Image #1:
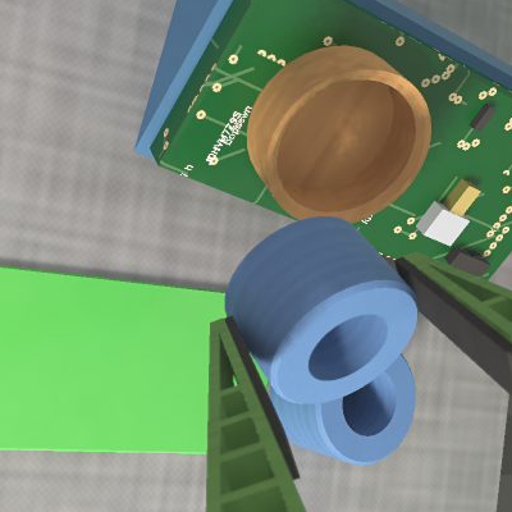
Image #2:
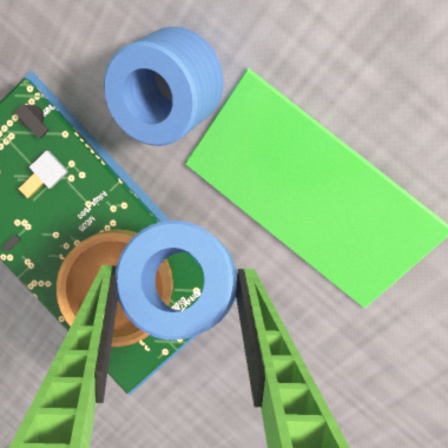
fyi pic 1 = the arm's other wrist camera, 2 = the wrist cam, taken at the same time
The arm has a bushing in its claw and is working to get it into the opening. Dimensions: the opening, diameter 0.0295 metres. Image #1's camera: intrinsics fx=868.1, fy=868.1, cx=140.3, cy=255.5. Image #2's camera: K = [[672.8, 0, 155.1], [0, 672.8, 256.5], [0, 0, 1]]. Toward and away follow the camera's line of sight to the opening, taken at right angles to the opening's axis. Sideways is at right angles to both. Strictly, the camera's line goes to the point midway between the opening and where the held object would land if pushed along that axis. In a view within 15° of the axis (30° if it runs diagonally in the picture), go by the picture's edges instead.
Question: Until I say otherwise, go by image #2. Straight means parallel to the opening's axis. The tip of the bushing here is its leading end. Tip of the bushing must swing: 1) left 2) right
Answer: 1
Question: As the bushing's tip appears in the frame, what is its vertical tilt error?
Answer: Tip tilted down
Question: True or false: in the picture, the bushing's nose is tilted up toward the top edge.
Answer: False
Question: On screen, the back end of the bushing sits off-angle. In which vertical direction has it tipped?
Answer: Up
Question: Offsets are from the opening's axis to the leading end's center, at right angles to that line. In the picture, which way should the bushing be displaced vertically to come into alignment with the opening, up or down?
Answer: Down
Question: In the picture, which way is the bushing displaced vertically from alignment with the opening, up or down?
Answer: Up
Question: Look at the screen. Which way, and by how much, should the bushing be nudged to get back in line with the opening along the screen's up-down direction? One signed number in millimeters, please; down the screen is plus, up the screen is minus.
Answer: +6.4 mm
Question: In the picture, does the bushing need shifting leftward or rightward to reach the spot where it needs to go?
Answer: It needs shifting leftward.
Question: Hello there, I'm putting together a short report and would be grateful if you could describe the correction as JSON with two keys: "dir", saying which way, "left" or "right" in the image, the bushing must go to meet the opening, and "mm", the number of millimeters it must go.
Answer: {"dir": "left", "mm": 21.6}
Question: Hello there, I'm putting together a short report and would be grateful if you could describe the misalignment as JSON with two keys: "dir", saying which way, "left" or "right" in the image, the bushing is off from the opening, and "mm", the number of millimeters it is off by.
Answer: {"dir": "right", "mm": 21.6}
